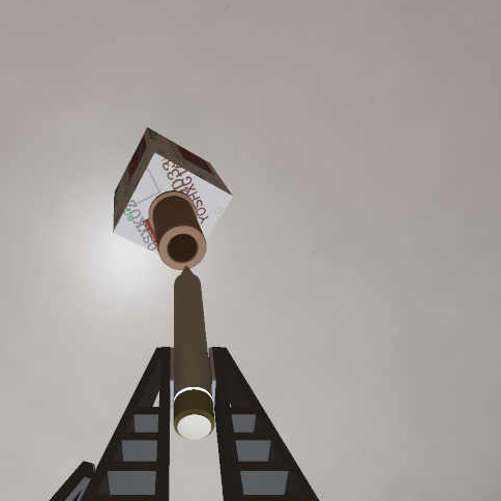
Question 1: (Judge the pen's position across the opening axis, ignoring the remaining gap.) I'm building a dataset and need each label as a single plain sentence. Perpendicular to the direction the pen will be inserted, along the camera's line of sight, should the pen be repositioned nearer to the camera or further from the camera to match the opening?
It should be repositioned nearer to the camera.

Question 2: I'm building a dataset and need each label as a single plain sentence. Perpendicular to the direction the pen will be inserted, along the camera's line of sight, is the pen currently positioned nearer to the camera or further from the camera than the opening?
It is positioned further from the camera.

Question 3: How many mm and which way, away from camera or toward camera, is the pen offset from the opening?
1 mm away from the camera.

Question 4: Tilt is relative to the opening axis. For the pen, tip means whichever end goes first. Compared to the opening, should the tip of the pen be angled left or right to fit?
Left.

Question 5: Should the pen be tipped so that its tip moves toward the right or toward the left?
Its tip should move toward the left.

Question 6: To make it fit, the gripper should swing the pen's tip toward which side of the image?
Left
